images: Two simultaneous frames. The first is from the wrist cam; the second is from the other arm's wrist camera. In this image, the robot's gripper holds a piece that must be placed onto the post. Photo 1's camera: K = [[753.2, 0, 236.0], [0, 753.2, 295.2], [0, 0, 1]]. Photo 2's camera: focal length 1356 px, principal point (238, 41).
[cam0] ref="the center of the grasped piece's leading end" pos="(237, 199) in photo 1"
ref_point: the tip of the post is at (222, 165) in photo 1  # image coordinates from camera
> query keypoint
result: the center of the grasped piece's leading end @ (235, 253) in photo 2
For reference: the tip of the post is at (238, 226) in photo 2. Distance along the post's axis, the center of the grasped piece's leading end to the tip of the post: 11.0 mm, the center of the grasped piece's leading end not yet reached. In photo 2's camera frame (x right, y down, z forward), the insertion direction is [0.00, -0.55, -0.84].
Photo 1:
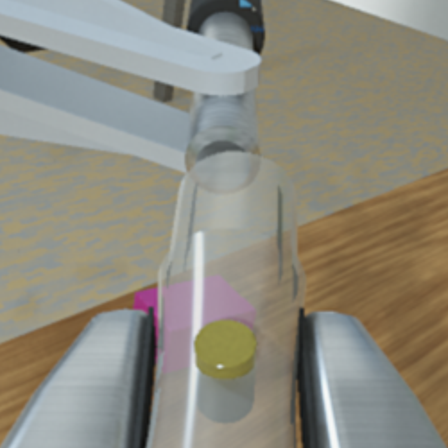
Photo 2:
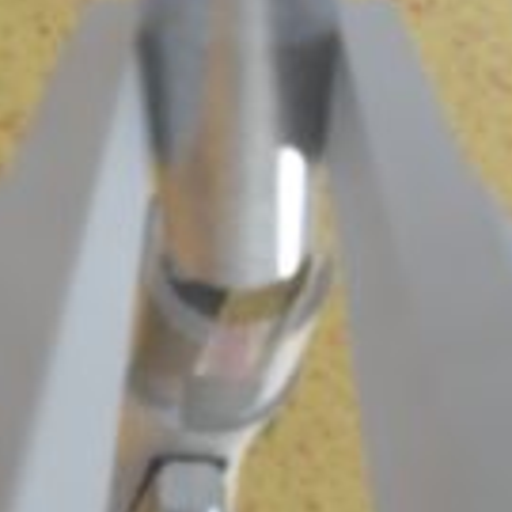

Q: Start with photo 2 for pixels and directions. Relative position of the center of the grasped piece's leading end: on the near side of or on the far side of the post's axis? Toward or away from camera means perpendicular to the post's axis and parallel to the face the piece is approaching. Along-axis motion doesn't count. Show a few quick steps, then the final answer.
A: Photo 2: leading end at (235, 253), post at (238, 226)
Photo 1: leading end at (237, 199), post at (222, 165)
Let g be the gap along the axis, d the offset away from photo 2's camera, and s the offset to the right in photo 2
s ≈ -0.3 mm
In photo 2 it looks 2.5 mm out along the axis: 0.43 g - 0.9 d = 2.5
In photo 1 it looks 2.5 mm across the axis (right is positive): 1.0 d - 0.01 s = 2.5
Solving: g = 11.0 mm, d = 2.5 mm
=> far side
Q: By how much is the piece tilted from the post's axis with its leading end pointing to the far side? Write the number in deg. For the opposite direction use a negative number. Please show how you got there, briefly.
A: Leading end at (235, 253)
50 mm back along its center line: (172, 437)
If it were straight, that would be at (236, 422)
The difference has a component of 16.7 px to the near side
At about 8.12 px/mm, that's 16.7 / 8.12 = 2.1 mm
Its tail end leans asin(2.1 / 50) = 2° that way, so its leading end points to the far side
=> 2
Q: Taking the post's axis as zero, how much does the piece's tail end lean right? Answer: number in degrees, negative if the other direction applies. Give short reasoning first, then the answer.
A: Leading end at (235, 253)
50 mm back along its center line: (172, 437)
If it were straight, that would be at (236, 422)
The difference has a component of 63.9 px left
At about 8.17 px/mm, that's 63.9 / 8.17 = 7.8 mm
Its tail end leans asin(7.8 / 50) = 9° that way, so its leading end points right
=> -9
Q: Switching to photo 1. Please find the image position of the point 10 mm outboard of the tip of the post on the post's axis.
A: (221, 194)
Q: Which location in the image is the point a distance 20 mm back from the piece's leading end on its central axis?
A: (231, 289)
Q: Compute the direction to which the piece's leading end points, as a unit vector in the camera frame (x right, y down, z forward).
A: [0.04, -0.71, 0.70]
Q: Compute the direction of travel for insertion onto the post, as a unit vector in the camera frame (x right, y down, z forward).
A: [0.00, -0.59, 0.80]
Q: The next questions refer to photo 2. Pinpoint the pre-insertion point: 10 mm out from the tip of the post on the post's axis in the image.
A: (238, 273)
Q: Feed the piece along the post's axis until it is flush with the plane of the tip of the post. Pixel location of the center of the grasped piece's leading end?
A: (235, 199)
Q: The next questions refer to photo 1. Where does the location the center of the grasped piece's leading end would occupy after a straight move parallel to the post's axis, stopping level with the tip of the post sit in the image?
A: (237, 167)
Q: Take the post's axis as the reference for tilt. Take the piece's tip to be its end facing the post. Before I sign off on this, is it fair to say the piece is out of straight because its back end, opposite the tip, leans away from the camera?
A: Yes
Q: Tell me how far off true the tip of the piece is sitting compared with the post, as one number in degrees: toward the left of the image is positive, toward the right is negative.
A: -2°
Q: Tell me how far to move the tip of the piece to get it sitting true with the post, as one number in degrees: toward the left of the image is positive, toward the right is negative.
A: 2°
